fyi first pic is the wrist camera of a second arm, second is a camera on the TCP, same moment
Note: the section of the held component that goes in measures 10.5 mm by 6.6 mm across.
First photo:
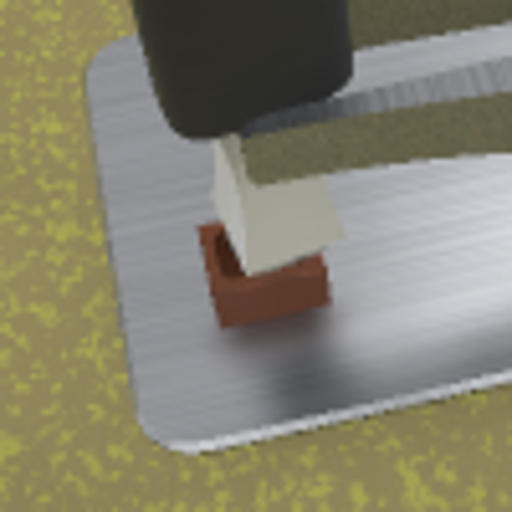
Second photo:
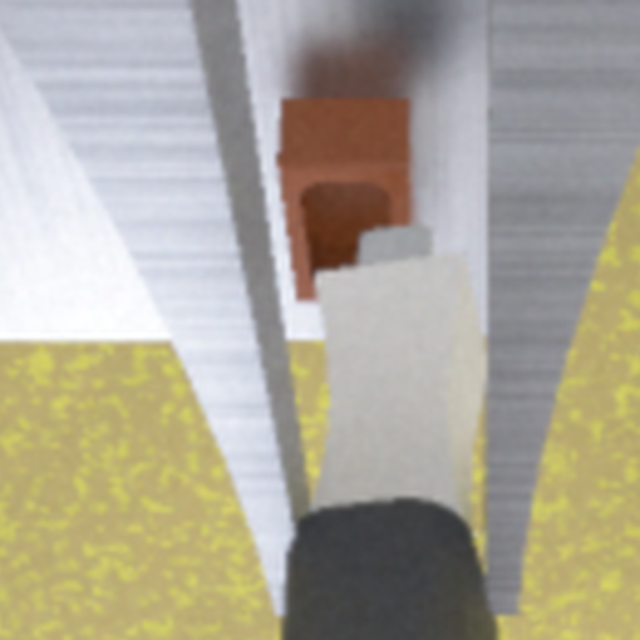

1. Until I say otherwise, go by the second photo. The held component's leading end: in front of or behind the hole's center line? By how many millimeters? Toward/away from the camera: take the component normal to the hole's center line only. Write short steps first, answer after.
The second photo: tip at (406, 274), hole at (349, 239)
The first photo: tip at (283, 244), hole at (260, 246)
Let g be the gap along the axis, d the offset away from the second photo's camera, and s the offset to the right in the second photo
s ≈ 5.3 mm
In the second photo it looks 2.4 mm out along the axis: 0.65 g + 0.76 d - 0.02 s = 2.4
In the first photo it looks 2.9 mm across the axis (right is positive): -1.0 d - 0.07 s = 2.9
Solving: g = 7.7 mm, d = -3.3 mm
Answer: 3.3 mm in front
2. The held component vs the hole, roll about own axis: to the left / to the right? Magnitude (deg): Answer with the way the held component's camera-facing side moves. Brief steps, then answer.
Across its tip, its midline runs from (372, 278) to (441, 269)
Matched to the hole, that would run from (371, 274) to (442, 274)
So it's rolled about 10° to the left
Answer: 10° left
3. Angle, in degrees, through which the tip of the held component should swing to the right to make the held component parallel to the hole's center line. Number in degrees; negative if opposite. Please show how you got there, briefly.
Tip at (406, 274)
30 mm back along its center line: (399, 549)
If it were straight, that would be at (401, 548)
The difference has a component of 2.0 px to the left
At about 12.6 px/mm, that's 2.0 / 12.6 = 0.2 mm
Its tail end leans asin(0.2 / 30) = 0° that way
Answer: 0
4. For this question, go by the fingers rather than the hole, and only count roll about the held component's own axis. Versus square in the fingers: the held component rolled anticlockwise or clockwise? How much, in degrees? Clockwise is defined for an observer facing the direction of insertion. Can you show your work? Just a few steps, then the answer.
Across its tip, its midline runs from (372, 278) to (441, 269)
Square in the fingers, that would run from (371, 274) to (442, 274)
So it's rolled about 10° anticlockwise
Answer: 10° anticlockwise
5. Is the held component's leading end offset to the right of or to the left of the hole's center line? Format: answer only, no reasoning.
right
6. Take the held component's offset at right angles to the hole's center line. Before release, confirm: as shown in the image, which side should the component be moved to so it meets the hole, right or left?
Left
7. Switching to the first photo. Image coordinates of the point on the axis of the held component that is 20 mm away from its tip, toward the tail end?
(266, 149)
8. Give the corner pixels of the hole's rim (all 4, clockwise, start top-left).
(211, 231), (298, 212), (311, 261), (221, 281)
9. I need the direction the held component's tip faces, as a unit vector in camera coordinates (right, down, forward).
[0.01, 0.57, 0.82]
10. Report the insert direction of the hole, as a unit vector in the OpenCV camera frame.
[0.01, 0.57, 0.82]
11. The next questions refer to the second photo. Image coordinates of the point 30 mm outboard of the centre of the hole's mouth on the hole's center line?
(338, 496)
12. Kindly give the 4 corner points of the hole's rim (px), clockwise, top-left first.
(298, 182), (389, 182), (396, 291), (312, 291)
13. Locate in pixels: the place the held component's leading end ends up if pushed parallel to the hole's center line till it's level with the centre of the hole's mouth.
(408, 213)
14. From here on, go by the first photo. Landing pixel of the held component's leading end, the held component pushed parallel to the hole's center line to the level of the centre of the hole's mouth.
(289, 276)
